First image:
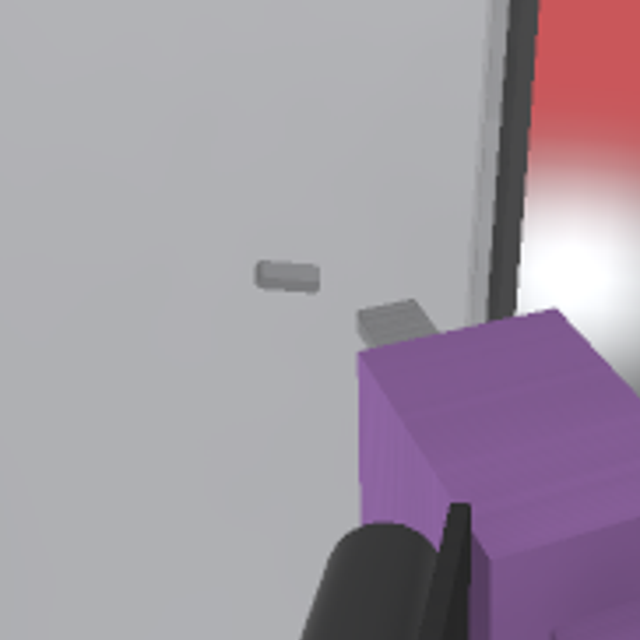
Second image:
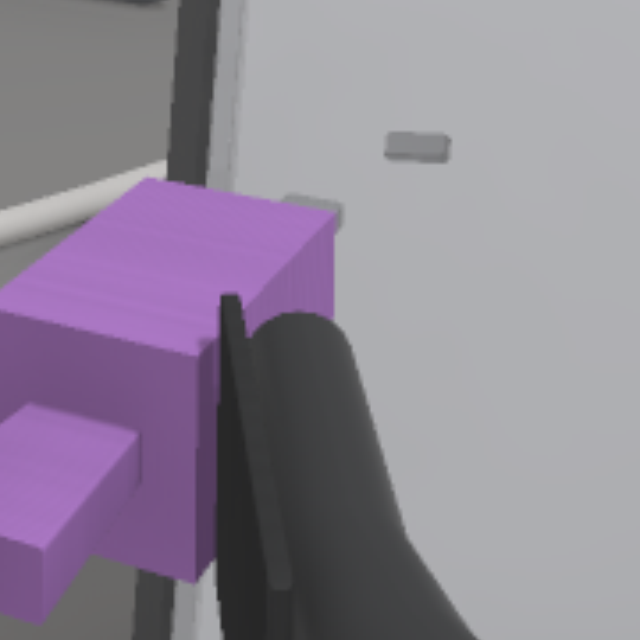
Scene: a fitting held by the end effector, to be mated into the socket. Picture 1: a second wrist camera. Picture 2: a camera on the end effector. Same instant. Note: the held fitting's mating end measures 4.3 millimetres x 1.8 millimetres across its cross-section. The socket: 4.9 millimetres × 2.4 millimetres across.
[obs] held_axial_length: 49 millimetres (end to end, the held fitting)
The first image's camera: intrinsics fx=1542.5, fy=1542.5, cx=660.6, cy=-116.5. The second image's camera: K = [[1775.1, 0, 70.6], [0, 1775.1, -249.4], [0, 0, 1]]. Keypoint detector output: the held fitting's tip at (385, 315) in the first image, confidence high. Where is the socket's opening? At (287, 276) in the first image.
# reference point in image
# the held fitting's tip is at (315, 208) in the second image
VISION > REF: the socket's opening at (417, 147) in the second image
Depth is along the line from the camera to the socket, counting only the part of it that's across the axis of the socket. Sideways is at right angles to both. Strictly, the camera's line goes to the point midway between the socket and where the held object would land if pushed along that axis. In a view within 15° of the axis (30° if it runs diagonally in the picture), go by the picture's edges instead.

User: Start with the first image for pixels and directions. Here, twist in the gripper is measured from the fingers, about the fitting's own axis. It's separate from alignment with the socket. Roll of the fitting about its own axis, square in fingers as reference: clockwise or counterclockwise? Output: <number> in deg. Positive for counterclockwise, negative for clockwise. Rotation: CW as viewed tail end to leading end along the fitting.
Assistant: 0

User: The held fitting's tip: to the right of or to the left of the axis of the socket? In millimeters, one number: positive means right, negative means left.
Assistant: 7.7

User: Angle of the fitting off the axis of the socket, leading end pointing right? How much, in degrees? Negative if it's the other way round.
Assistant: -25

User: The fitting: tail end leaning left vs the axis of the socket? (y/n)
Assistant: no

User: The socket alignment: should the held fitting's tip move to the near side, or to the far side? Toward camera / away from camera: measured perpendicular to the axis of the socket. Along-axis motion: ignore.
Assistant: far side

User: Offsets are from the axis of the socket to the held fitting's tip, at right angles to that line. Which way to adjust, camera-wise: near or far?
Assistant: Far.

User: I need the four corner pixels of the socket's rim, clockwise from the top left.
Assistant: (255, 259), (321, 265), (319, 293), (254, 288)

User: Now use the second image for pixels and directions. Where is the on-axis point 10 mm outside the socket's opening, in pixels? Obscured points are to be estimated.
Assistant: (445, 198)

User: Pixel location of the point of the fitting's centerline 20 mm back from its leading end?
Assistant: (205, 320)

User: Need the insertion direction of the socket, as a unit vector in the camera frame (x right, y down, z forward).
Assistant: [0.00, -0.13, 0.99]

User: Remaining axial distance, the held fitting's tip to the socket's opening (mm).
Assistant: 8.3 mm

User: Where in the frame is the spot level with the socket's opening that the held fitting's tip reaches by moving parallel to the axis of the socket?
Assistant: (300, 166)

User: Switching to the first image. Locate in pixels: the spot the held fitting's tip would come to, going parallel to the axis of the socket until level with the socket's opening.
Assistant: (404, 262)

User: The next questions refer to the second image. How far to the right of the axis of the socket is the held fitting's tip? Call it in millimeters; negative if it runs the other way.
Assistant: -8.7
